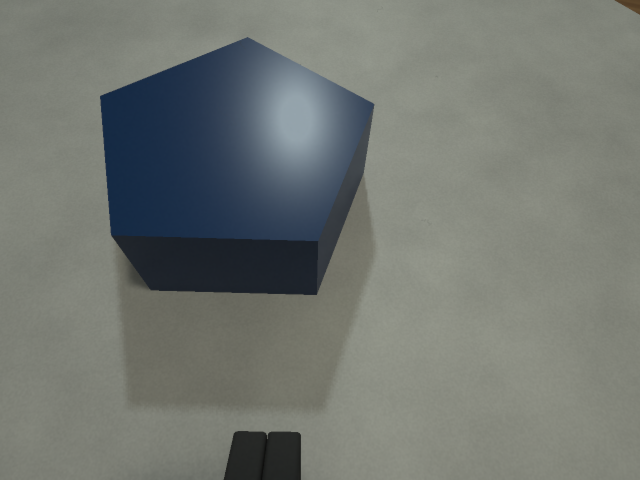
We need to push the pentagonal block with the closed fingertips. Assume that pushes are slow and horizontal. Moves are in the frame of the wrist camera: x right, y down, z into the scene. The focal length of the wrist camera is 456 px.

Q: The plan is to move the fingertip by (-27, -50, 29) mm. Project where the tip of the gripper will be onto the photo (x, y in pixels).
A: (186, 247)

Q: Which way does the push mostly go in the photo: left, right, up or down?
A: up

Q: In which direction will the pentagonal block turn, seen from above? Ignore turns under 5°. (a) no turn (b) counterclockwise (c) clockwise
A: c

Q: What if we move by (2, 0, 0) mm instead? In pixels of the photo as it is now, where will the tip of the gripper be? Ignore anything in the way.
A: (276, 463)
